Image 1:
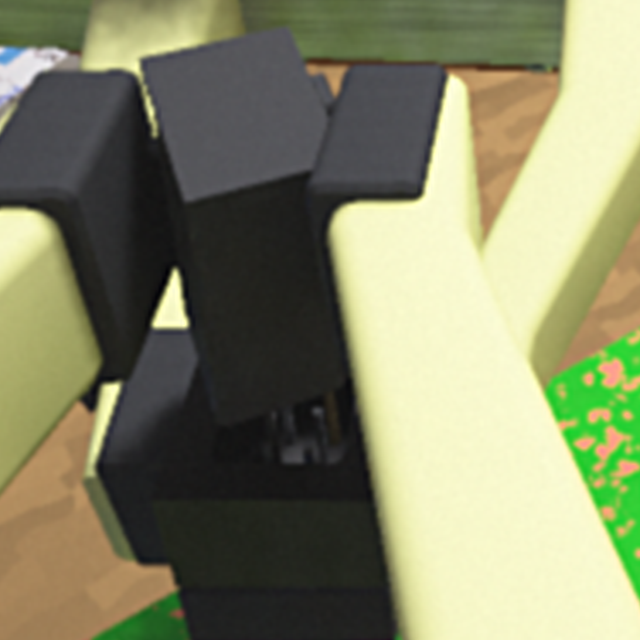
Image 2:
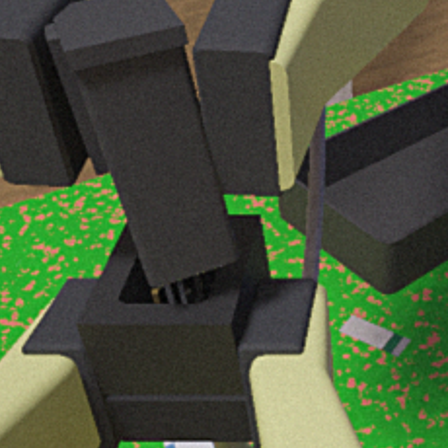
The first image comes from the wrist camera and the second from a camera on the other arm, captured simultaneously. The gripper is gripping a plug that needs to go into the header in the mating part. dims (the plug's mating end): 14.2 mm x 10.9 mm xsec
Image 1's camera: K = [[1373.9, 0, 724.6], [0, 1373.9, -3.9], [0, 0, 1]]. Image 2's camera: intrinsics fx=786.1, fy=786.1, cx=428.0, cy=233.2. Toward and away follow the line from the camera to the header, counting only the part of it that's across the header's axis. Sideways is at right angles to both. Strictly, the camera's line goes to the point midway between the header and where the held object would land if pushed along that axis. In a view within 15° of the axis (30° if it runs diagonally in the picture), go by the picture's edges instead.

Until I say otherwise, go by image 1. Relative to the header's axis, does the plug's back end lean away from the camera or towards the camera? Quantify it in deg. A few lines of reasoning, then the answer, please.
If it were straight, the plug would be seen about 42° from end-on
It's seen about 36° from end-on
Its back end leans 42 - 36 = 6° towards the camera, so its tip points away from the camera
So: Towards, 6°
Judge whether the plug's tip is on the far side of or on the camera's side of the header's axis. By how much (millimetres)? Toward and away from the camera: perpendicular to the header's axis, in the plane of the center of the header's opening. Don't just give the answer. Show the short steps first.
Image 1: tip at [263, 344], header at [293, 393]
Image 2: tip at [185, 246], header at [175, 264]
Let g be the gap along the axis, d the offset away from image 1's camera, and s the offset to the right in image 1
s ≈ -1.8 mm
In image 1 it looks 4.7 mm out along the axis: 0.64 g + 0.77 d + 0.01 s = 4.7
In image 2 it looks 2.0 mm out along the axis: 0.78 g - 0.62 d + 0.04 s = 2.0
Solving: g = 4.5 mm, d = 2.4 mm
So: Far side, 2.4 mm
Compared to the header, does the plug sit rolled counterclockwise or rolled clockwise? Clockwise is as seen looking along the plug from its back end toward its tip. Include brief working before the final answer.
Across its tip, its midline runs from [199, 365] to [324, 325]
Matched to the header, that would run from [199, 341] to [326, 348]
So it's rolled about 27° counterclockwise
So: Counterclockwise
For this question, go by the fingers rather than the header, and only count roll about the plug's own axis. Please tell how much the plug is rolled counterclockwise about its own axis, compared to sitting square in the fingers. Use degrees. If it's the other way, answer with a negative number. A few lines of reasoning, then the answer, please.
Across its tip, its midline runs from [199, 365] to [324, 325]
Square in the fingers, that would run from [199, 341] to [326, 348]
So it's rolled about 26° counterclockwise
So: 26
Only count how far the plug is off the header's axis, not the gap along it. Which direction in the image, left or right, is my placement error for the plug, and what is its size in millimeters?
Left, 1.8 mm
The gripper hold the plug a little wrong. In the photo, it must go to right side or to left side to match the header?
Right side
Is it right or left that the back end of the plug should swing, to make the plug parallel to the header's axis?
Left
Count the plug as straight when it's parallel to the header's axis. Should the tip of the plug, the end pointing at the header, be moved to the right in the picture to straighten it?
Yes
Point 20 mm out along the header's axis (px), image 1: [266, 235]
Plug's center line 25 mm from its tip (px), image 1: [244, 149]
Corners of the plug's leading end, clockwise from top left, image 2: [131, 232], [214, 207], [242, 261], [151, 291]
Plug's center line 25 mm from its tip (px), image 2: [126, 57]
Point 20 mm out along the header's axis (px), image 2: [140, 132]
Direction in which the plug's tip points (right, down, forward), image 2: [0.08, 0.82, 0.57]
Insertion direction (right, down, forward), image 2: [0.00, 0.78, 0.62]
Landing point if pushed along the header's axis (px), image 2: [191, 273]
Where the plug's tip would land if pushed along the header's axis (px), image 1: [269, 378]
